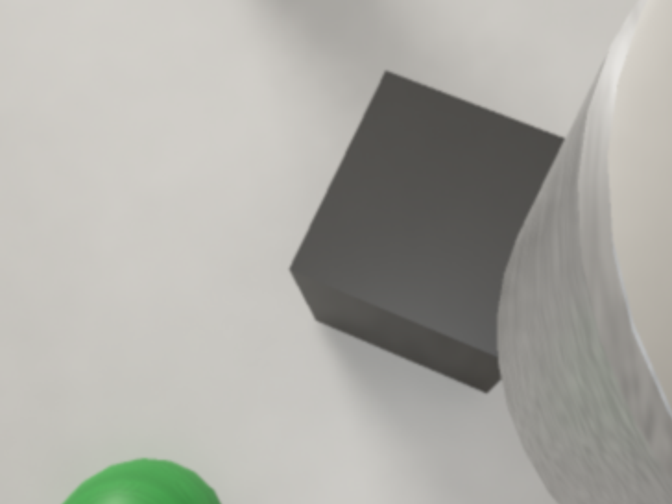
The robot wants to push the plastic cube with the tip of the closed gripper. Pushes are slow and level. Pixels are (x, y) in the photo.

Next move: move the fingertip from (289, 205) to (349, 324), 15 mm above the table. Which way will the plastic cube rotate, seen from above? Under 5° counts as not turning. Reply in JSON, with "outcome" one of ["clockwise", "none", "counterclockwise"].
{"outcome": "counterclockwise"}
